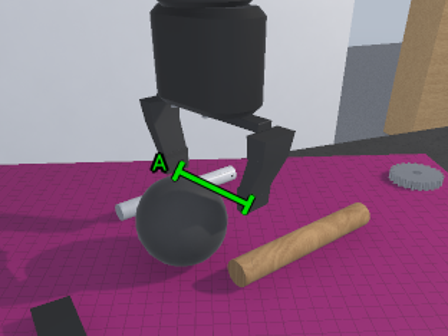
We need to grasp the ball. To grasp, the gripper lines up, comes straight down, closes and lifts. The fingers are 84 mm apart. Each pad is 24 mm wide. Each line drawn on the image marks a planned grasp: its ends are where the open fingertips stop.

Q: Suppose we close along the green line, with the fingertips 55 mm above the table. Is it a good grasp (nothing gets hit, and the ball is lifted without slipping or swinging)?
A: No.
